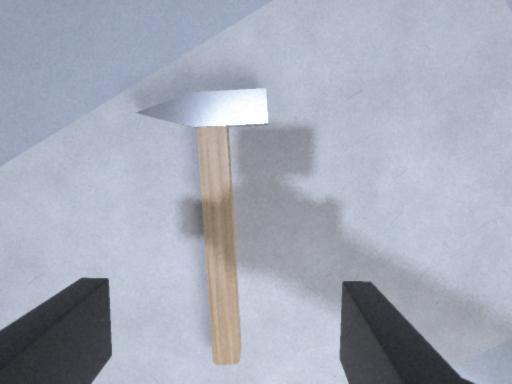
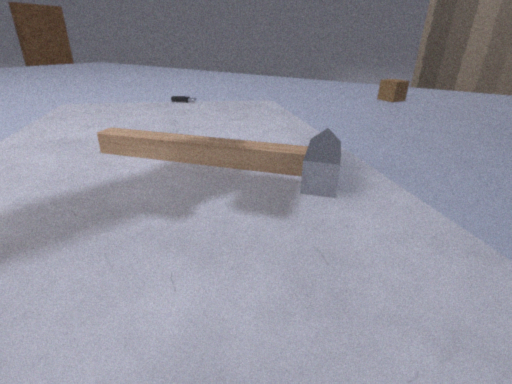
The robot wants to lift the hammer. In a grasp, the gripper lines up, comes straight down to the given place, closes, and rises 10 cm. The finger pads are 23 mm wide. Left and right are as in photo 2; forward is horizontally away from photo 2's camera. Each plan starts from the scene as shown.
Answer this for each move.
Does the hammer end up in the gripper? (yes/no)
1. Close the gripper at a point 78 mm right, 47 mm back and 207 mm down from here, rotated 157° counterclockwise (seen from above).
no
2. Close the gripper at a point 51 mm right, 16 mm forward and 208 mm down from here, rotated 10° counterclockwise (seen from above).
yes
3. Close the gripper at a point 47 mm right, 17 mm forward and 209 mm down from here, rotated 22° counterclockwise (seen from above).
yes
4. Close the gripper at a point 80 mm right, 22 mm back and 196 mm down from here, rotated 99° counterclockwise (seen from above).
yes
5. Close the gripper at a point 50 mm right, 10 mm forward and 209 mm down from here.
yes
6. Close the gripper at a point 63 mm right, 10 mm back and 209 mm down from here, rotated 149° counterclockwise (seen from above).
no
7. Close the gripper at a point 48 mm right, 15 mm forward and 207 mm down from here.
yes
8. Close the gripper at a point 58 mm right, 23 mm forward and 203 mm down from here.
yes
